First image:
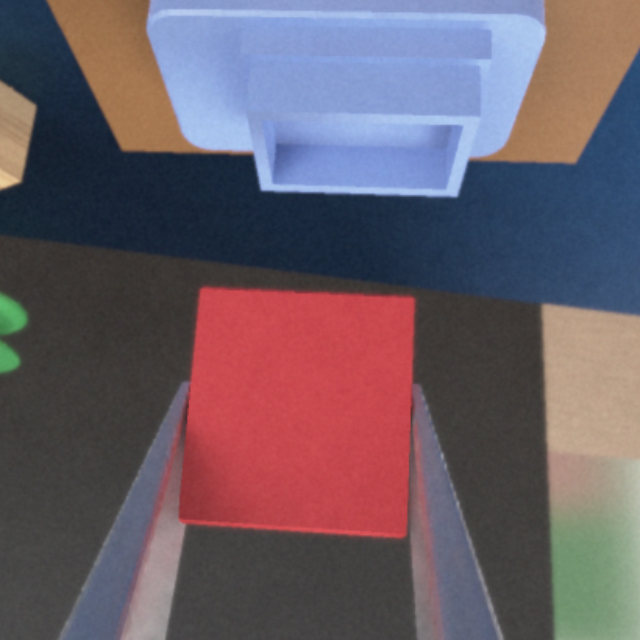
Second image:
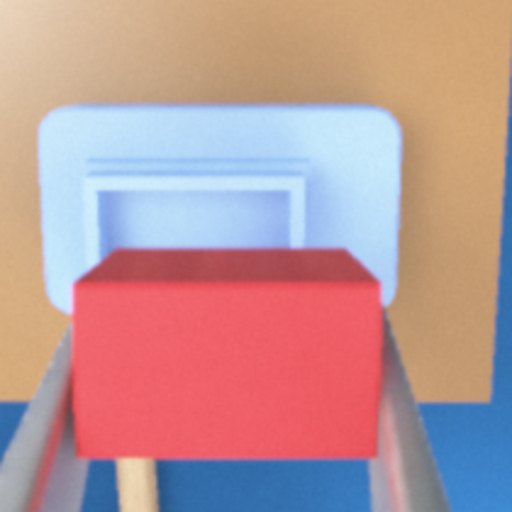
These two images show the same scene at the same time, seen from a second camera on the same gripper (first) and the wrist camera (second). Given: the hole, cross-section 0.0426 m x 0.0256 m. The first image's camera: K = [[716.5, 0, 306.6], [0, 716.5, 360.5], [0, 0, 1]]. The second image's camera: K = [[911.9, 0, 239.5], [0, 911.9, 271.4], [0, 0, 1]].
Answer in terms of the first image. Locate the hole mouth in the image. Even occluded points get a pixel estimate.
(360, 157)

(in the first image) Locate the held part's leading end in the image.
(309, 308)

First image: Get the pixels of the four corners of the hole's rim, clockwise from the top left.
(261, 120), (463, 125), (446, 189), (272, 184)

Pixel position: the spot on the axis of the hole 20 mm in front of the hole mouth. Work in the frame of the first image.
(356, 236)

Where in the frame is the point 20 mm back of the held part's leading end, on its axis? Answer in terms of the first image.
(303, 403)

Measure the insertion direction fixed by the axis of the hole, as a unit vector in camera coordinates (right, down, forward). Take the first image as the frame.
[0.06, -0.95, 0.30]

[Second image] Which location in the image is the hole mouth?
(194, 247)

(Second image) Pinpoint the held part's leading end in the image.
(231, 312)

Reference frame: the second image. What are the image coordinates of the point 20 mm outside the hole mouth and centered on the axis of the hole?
(188, 267)

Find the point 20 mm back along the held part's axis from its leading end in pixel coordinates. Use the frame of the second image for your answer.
(229, 335)

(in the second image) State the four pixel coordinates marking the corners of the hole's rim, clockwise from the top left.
(96, 190), (291, 190), (289, 303), (100, 303)

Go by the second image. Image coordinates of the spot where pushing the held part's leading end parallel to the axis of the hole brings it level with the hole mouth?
(235, 266)

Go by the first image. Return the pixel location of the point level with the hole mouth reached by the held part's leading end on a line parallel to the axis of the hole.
(320, 145)

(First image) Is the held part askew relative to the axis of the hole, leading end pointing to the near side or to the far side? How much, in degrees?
5.0 degrees to the near side

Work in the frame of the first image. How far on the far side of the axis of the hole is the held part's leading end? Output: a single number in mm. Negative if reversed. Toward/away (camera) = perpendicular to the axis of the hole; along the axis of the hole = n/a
-4.0

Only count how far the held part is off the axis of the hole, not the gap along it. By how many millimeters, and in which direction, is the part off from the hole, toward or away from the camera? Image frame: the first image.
4.0 mm toward the camera

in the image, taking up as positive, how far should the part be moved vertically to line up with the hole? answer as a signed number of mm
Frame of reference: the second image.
+4.3 mm
